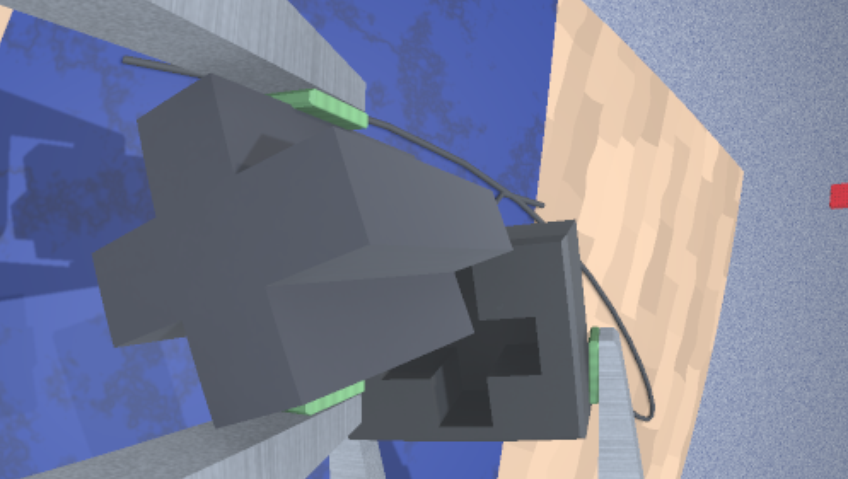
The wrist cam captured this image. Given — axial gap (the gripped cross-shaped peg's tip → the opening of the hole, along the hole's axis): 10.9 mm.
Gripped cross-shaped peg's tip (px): x=416, y=253
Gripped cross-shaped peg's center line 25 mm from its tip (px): x=350, y=252
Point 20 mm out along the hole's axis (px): x=421, y=390
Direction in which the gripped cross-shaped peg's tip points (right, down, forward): [0.30, 0.03, 0.95]
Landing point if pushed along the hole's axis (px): x=435, y=242
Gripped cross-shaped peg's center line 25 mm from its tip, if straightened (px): x=355, y=287
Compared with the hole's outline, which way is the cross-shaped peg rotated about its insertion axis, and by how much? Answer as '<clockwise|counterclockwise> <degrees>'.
counterclockwise 14.7
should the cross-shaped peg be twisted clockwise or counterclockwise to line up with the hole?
clockwise
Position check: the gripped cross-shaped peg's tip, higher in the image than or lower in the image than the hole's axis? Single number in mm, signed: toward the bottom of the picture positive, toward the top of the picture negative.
-21.0
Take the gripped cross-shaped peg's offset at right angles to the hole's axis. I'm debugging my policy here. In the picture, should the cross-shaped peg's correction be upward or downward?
Downward
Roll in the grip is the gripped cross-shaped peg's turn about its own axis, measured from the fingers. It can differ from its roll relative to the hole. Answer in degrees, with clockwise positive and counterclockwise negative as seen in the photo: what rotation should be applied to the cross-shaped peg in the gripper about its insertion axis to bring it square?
+20.2°
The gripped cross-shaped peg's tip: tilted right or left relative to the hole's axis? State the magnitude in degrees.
1.9 deg right
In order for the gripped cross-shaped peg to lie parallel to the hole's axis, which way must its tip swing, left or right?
Left
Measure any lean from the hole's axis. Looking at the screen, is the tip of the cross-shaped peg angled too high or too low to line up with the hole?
Too low
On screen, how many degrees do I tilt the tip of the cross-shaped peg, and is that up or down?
10.9°, up
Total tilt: 11.1 deg
